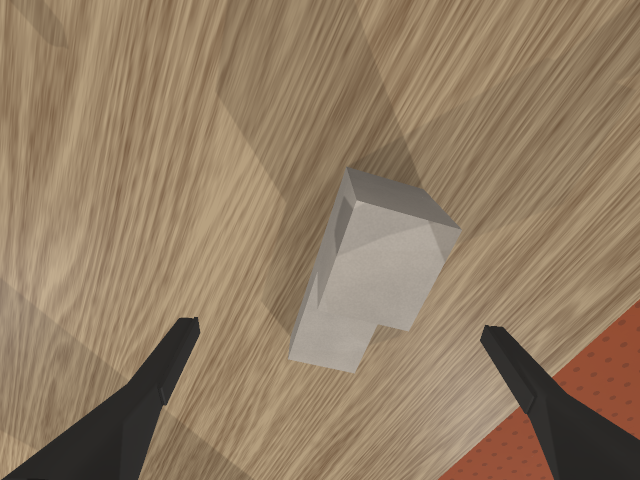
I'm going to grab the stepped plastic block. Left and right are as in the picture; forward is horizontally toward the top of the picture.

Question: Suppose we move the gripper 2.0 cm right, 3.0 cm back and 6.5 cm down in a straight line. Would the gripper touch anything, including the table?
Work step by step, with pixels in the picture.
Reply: Path of the gripper's tip: (341, 328) to (370, 290)
Height above the table: 5.2 cm to -1.3 cm
After 6.1 cm, a finger hits the table at (273, 287).
Answer: Yes
